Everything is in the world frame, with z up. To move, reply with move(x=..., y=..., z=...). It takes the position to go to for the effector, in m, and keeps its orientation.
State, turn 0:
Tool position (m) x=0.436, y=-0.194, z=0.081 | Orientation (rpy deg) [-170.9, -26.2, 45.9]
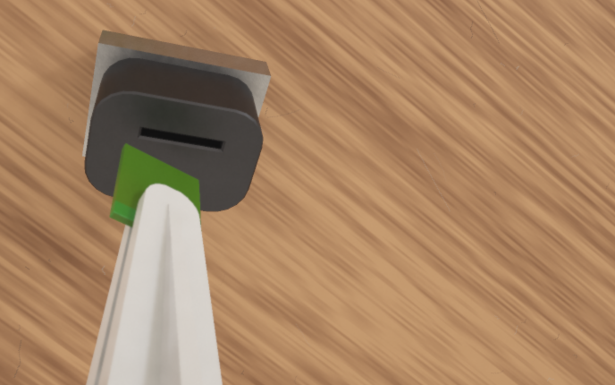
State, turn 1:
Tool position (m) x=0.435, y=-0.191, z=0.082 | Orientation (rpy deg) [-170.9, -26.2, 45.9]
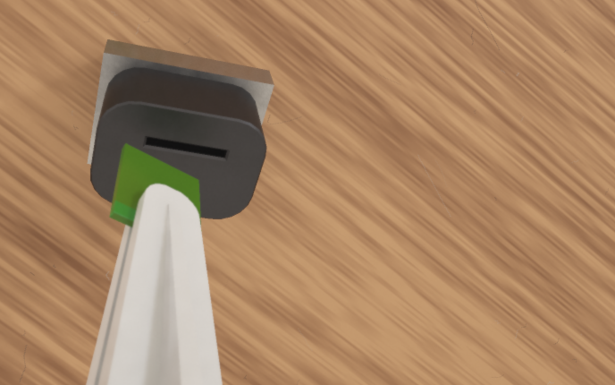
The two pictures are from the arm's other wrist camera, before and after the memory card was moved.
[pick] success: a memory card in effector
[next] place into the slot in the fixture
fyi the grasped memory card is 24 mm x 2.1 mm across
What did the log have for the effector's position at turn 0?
x=0.436, y=-0.194, z=0.081
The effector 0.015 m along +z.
move(x=0.435, y=-0.191, z=0.097)
